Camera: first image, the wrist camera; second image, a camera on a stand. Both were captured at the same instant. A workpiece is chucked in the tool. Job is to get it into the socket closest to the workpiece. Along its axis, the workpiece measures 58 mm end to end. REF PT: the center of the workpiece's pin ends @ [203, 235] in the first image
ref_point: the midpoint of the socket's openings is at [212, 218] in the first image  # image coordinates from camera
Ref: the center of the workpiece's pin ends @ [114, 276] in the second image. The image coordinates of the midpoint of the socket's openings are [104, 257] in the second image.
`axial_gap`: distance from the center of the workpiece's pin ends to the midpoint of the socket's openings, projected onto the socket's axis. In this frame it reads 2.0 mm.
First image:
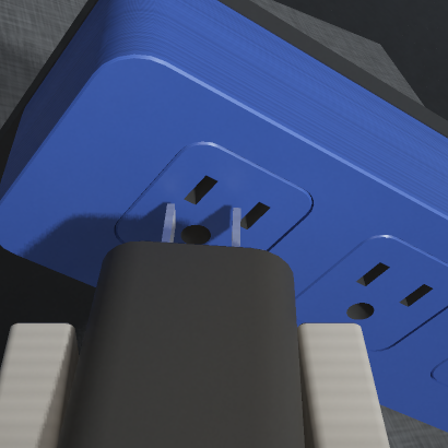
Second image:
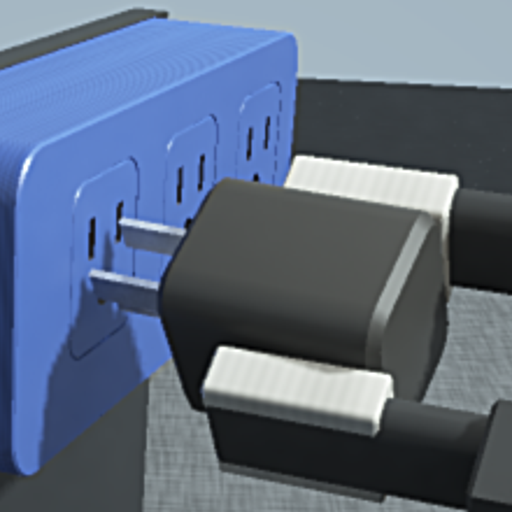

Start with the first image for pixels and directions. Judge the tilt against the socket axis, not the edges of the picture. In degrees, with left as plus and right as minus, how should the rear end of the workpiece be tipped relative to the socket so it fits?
-5°
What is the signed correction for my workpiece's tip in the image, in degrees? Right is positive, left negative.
-5°
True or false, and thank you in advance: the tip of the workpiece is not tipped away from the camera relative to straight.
False
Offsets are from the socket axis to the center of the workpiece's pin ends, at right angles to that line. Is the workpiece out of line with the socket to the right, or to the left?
left
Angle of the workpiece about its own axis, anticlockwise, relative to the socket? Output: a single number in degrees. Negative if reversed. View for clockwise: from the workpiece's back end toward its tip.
+34
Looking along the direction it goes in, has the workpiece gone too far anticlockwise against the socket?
Yes
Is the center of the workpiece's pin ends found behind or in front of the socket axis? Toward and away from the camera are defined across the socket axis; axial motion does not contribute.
behind
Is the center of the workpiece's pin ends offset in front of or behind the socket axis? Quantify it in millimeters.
behind, 2.6 mm
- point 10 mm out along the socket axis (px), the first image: [214, 258]
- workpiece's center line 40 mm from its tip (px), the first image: [186, 433]
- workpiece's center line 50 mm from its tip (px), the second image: [372, 329]
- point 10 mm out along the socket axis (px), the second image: [155, 266]
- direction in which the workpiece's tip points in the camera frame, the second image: [-0.89, -0.22, 0.41]
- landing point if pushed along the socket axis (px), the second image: [104, 274]
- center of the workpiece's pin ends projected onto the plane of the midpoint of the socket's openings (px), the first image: [203, 227]
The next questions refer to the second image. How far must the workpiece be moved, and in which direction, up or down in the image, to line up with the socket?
3.0 mm up
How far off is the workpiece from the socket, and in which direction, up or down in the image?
3.0 mm down
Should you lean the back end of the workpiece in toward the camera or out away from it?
away
